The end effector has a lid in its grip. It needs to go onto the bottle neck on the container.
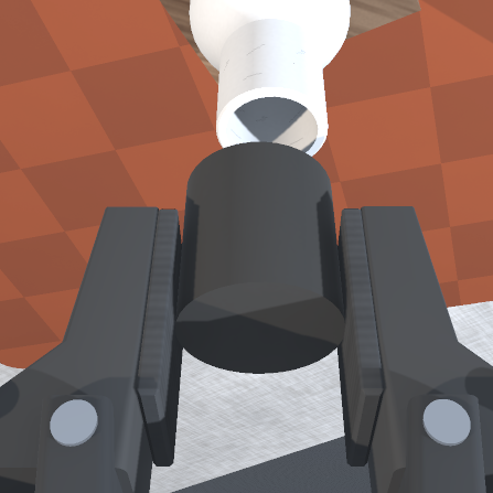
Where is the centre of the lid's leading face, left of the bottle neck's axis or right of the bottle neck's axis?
left

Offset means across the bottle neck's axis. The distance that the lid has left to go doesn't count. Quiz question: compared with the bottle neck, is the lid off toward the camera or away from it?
Away from it

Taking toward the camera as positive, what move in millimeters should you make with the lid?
2.9 mm
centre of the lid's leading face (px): (259, 191)
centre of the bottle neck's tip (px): (272, 131)
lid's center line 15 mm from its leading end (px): (259, 275)
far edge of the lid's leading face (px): (259, 236)
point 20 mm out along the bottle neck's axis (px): (274, 232)
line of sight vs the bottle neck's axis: 43°
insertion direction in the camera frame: [0.00, -0.70, 0.72]
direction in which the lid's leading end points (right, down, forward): [-0.01, -0.70, 0.71]
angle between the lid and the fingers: 1°
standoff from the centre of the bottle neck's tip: 9.9 mm
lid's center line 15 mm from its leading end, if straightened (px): (259, 275)
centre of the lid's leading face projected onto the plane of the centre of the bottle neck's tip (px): (258, 145)
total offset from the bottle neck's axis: 3.5 mm
